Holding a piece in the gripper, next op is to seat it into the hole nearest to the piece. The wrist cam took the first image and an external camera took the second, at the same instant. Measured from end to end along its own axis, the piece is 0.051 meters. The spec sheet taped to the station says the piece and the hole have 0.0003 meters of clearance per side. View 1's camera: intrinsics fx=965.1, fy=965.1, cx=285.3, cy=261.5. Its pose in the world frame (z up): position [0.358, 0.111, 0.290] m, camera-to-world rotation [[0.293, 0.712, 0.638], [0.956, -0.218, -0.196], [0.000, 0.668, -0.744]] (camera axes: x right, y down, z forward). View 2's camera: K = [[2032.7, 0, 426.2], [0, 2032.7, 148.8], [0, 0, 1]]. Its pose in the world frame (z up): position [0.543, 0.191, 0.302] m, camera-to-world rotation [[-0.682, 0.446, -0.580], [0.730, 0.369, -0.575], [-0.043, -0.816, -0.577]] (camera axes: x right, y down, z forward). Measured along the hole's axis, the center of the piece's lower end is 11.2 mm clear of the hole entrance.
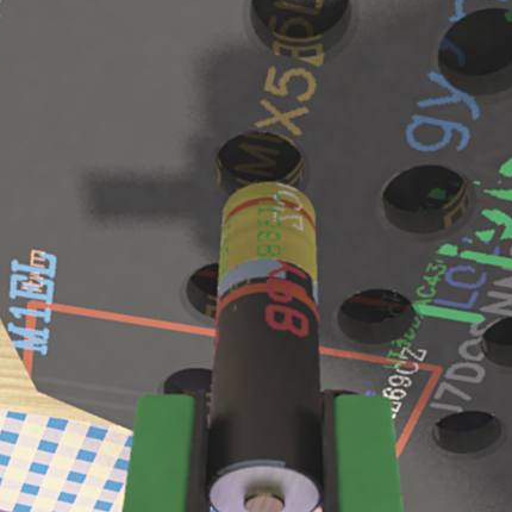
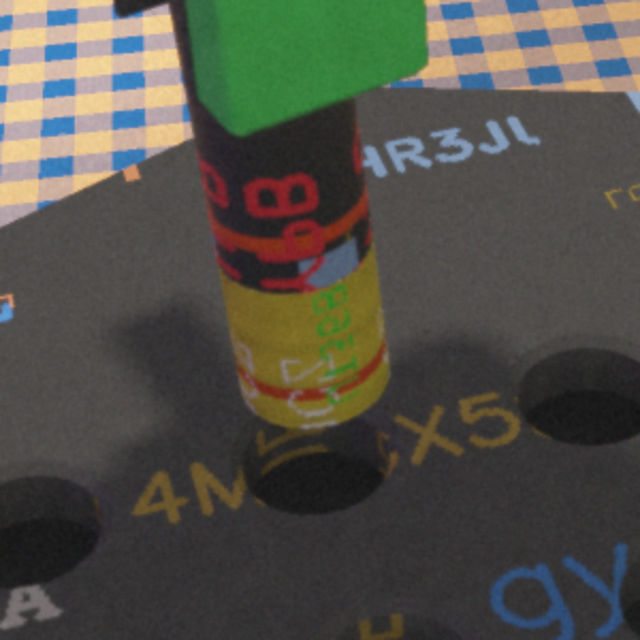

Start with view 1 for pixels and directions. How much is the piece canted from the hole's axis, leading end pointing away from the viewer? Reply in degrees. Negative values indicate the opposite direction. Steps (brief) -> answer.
If it were straight, the piece would be seen about 39° from end-on
It's seen about 42° from end-on
Its tail end leans 42 - 39 = 3° away from the viewer, so its leading end points toward the viewer
Answer: -3
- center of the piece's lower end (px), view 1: (268, 215)
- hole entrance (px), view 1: (258, 172)
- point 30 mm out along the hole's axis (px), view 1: (254, 300)
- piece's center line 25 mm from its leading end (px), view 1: (267, 337)
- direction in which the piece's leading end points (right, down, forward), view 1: [0.00, -0.70, 0.71]
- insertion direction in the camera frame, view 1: [0.00, -0.67, 0.74]
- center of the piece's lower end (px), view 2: (315, 378)
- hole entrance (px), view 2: (315, 453)
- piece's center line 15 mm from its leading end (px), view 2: (296, 257)
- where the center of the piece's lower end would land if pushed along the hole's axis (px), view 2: (324, 463)
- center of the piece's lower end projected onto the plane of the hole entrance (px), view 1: (269, 172)
